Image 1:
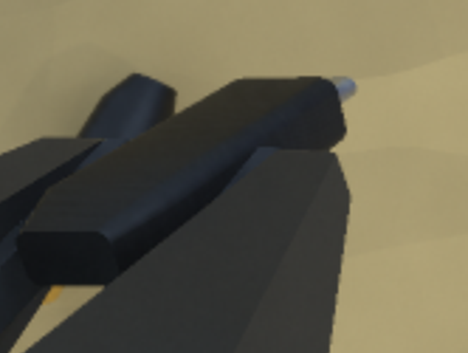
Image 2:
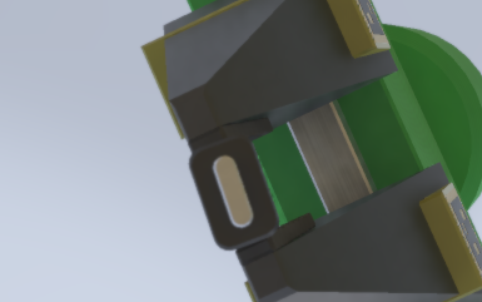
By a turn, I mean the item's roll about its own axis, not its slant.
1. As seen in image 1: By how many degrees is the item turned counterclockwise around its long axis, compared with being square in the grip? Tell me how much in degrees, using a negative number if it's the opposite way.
5
